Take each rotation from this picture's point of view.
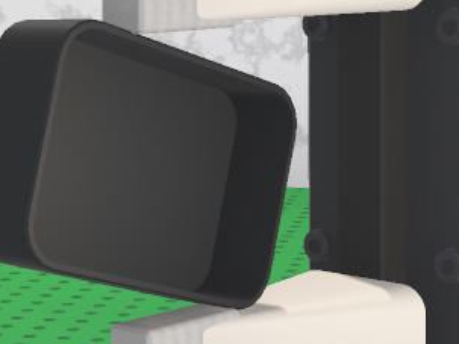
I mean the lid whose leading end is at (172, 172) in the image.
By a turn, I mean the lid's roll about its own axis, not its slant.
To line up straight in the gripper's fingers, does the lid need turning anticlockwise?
Yes
